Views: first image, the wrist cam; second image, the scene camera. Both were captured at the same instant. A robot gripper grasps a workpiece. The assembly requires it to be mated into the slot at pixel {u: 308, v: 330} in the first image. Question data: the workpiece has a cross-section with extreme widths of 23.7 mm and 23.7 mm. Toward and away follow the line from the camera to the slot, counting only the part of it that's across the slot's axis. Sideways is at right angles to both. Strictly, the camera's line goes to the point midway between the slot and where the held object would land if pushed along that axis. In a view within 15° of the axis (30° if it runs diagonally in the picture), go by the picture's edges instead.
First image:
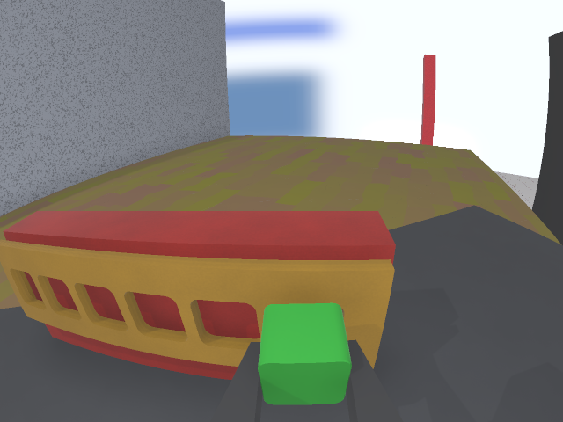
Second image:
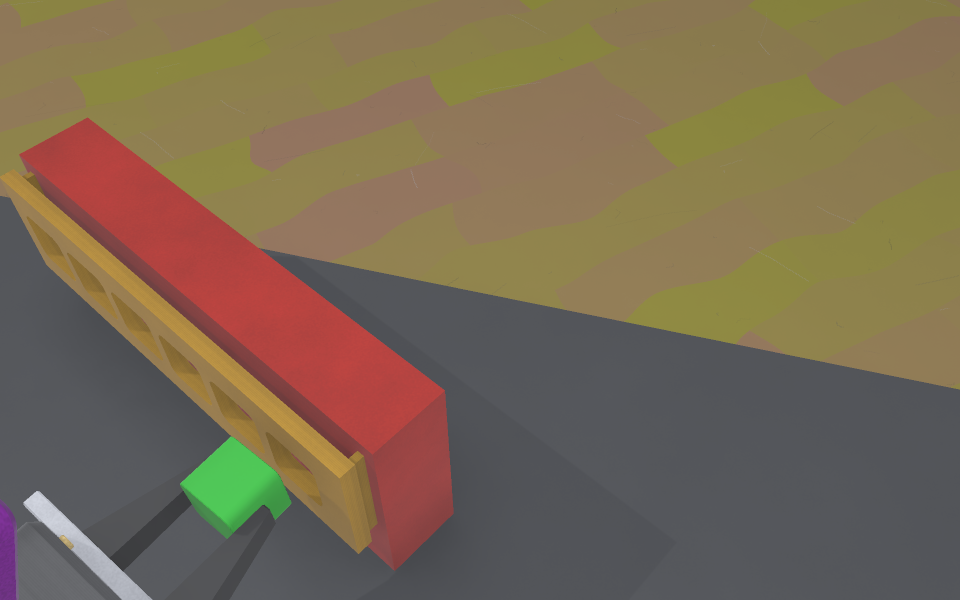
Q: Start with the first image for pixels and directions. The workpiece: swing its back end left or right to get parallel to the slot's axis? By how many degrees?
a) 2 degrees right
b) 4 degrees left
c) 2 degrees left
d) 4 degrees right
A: b

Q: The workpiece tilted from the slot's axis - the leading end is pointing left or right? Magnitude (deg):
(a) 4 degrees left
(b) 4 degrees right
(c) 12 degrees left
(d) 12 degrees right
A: a

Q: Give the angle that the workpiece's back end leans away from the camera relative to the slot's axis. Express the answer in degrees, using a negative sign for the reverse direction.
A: 3

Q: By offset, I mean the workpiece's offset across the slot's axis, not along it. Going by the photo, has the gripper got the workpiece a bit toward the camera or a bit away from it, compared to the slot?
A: A bit toward the camera, 11.1 mm.

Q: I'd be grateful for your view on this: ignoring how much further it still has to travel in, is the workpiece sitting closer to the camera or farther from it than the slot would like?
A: closer
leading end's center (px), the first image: (302, 329)
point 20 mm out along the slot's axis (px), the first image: (306, 373)
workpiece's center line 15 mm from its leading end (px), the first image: (304, 366)
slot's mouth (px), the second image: (294, 469)
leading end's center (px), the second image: (261, 470)
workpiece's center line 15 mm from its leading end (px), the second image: (227, 503)
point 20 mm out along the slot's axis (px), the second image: (248, 508)
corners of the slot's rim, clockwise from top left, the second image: (263, 427), (313, 472), (324, 510), (276, 466)
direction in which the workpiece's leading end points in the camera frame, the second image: [0.63, -0.63, 0.46]
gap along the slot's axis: 10.3 mm
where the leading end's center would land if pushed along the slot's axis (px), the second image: (286, 450)
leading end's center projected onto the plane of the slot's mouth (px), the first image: (304, 308)

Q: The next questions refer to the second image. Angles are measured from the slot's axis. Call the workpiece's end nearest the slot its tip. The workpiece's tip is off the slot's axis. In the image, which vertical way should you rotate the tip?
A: Down

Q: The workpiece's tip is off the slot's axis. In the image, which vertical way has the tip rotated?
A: Up

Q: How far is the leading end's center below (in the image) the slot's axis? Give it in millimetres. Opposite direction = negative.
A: -6.9

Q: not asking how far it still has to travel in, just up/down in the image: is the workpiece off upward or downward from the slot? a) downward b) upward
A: b
